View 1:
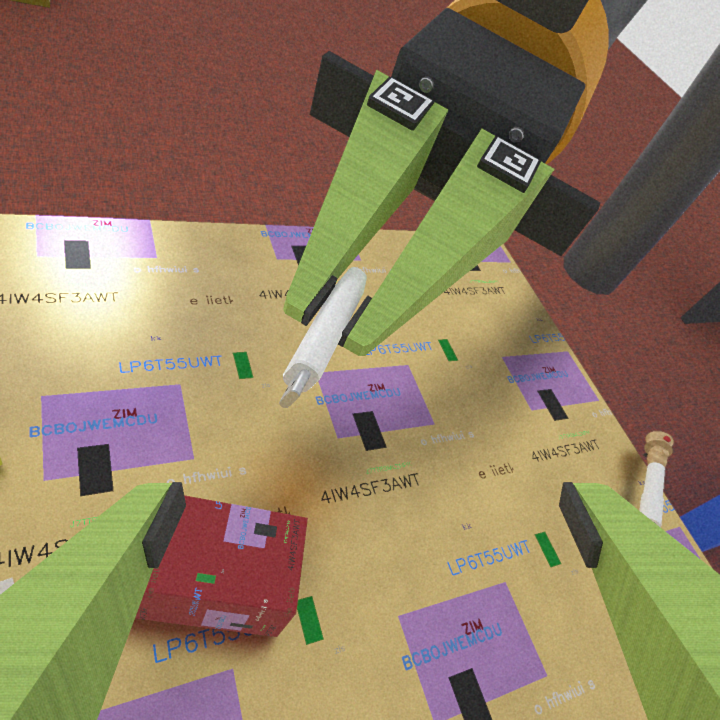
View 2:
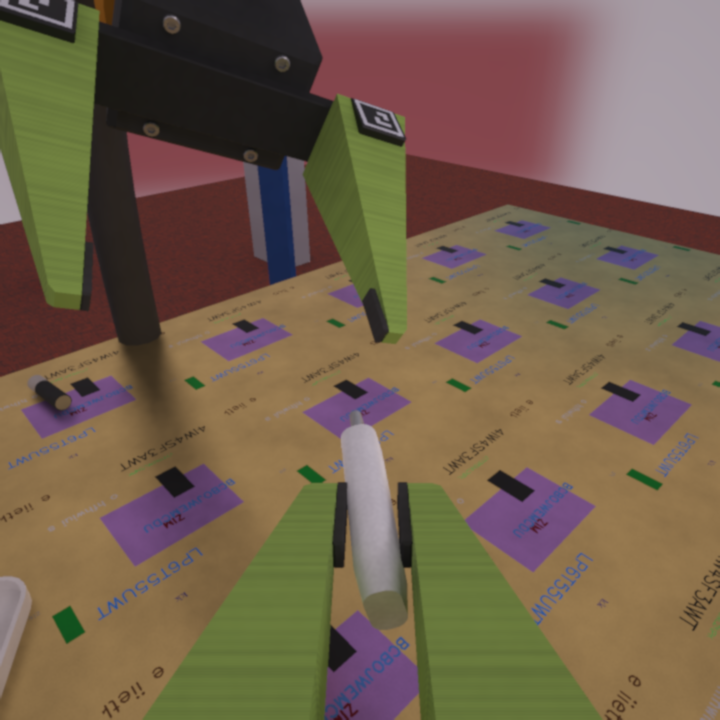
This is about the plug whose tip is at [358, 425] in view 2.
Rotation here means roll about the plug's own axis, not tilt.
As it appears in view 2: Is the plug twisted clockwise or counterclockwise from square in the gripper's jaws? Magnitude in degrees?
14 degrees counterclockwise

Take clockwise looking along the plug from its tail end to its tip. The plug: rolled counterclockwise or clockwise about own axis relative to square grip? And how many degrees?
14 degrees counterclockwise

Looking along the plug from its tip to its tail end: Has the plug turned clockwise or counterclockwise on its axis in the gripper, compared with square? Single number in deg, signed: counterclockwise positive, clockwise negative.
-14

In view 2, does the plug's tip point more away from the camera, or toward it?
away

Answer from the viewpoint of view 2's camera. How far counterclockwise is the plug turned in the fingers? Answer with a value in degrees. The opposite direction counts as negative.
14
